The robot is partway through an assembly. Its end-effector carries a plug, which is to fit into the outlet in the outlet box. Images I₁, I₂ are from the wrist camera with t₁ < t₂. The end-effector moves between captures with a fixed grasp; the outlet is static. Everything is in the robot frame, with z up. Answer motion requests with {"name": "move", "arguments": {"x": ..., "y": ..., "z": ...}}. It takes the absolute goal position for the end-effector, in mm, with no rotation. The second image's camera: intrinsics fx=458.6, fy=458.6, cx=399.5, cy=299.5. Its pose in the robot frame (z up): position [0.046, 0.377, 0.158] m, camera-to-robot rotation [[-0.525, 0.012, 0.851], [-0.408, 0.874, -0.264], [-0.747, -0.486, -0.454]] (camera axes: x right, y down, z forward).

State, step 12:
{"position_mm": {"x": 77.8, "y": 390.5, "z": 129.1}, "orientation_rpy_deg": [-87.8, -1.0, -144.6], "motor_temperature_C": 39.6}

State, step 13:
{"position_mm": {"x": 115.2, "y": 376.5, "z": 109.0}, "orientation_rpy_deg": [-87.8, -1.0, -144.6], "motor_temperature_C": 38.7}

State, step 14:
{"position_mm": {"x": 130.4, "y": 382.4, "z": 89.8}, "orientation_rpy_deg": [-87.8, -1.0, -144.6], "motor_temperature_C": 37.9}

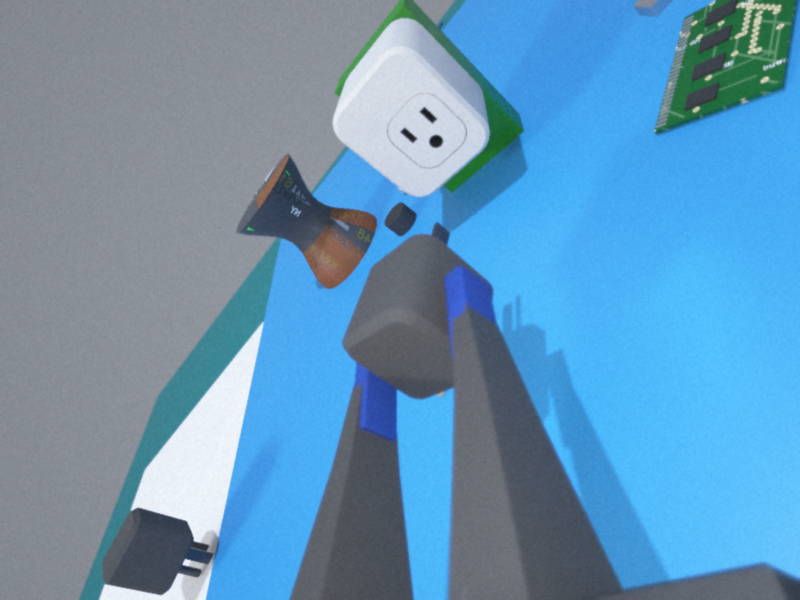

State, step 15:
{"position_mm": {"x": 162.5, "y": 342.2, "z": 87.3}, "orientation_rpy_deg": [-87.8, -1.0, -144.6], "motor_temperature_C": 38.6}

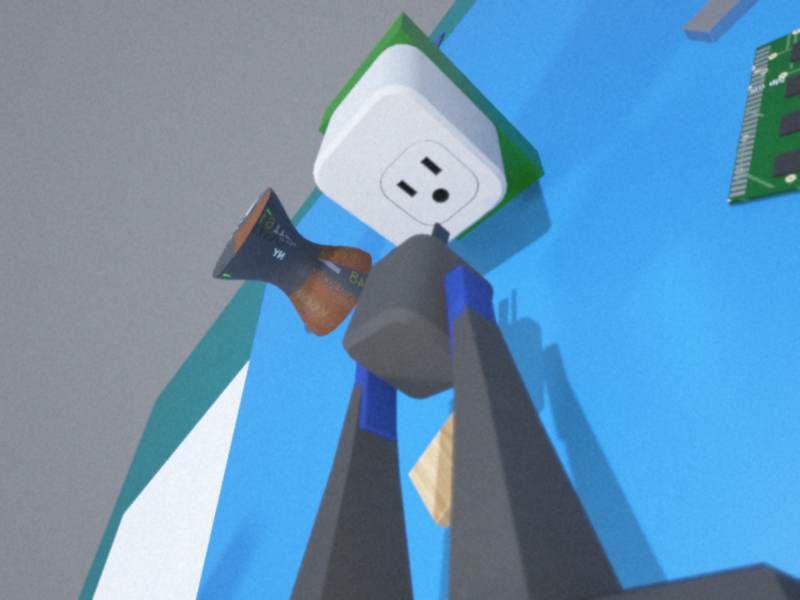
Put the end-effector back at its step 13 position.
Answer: {"name": "move", "arguments": {"x": 115.2, "y": 376.5, "z": 109.0}}
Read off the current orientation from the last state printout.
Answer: [-87.8, -1.0, -144.6]
